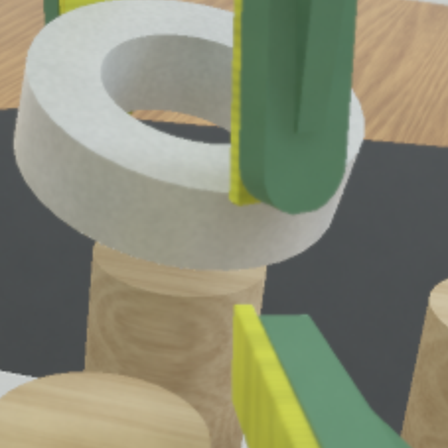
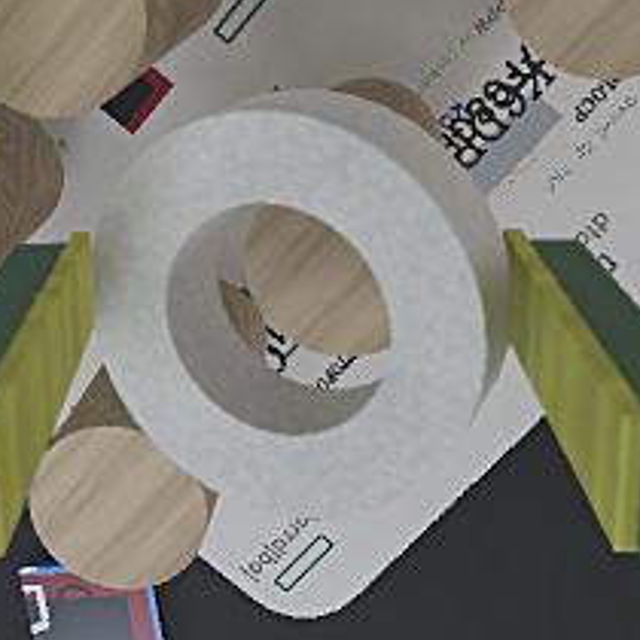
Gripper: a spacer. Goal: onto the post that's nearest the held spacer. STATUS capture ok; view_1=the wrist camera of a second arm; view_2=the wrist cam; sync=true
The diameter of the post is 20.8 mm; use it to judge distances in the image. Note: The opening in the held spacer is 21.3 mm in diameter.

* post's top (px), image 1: [179, 256]
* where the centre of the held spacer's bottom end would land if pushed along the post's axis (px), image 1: [165, 263]
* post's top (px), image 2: [342, 264]
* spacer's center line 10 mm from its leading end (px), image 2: [276, 319]
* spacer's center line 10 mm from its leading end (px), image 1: [195, 90]
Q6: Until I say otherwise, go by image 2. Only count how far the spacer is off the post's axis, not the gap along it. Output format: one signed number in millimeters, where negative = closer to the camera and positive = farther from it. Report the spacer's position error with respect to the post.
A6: -2.2
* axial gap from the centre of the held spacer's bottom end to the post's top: 12.8 mm
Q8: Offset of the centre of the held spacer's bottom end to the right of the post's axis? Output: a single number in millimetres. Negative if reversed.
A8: -1.8
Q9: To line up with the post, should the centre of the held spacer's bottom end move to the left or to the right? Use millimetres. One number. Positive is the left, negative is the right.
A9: -1.8
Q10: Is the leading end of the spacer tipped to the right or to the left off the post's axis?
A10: right
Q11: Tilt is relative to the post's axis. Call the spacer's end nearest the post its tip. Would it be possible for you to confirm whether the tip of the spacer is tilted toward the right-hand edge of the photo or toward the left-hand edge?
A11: It is tilted toward the right-hand edge.
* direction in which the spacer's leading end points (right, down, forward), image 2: [0.40, -0.24, 0.89]
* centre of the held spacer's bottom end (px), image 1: [176, 163]
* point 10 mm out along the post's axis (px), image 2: [334, 299]
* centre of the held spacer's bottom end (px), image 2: [318, 283]
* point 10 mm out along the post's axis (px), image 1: [187, 179]
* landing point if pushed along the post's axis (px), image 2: [330, 241]
